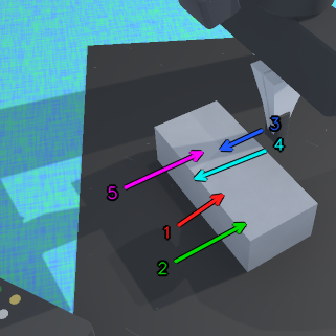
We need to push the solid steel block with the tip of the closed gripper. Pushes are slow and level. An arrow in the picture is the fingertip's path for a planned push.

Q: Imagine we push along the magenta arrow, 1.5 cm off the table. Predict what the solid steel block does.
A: It slides, and turns clockwise by about 25° (seen from above).
